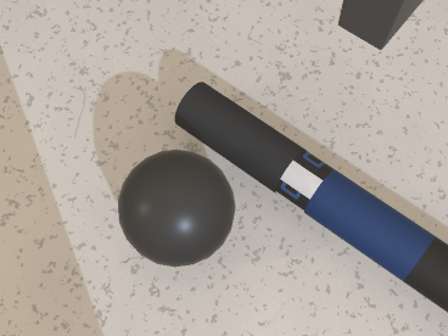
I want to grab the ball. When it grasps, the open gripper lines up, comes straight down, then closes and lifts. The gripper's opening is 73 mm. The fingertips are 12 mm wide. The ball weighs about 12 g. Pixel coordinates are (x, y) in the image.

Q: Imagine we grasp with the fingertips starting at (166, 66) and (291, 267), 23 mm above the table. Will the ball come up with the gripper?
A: No.
